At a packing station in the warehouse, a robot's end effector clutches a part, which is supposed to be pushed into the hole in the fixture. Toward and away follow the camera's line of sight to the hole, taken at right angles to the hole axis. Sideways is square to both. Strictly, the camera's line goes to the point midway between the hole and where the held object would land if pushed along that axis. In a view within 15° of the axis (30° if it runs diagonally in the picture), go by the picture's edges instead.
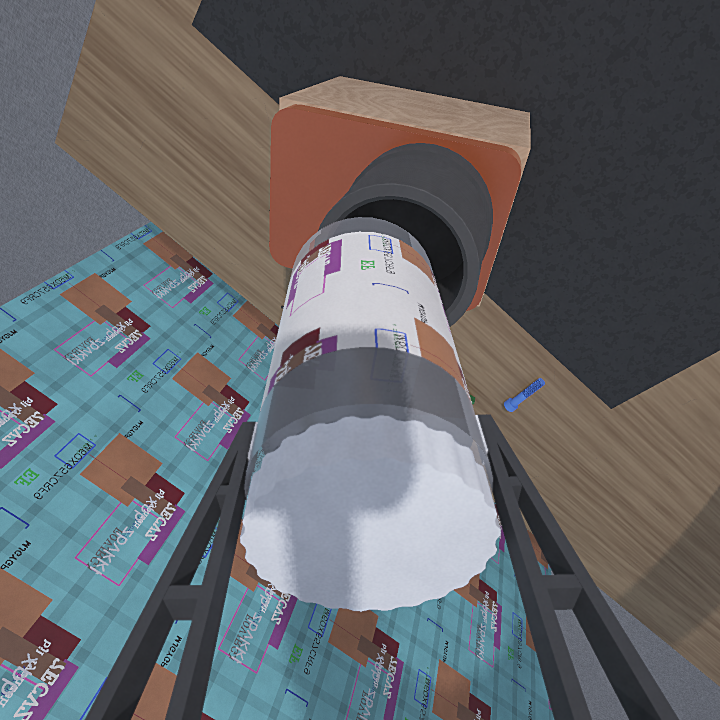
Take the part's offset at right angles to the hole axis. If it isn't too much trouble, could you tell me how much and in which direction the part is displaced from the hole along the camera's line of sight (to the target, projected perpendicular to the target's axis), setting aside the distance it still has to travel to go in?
5 mm away from the camera

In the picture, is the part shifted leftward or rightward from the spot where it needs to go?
It's shifted leftward.

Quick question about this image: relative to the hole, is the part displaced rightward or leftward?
It's displaced leftward.

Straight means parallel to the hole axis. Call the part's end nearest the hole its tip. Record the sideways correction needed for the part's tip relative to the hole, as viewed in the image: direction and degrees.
Right, 15°

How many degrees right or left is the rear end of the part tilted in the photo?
15° right.
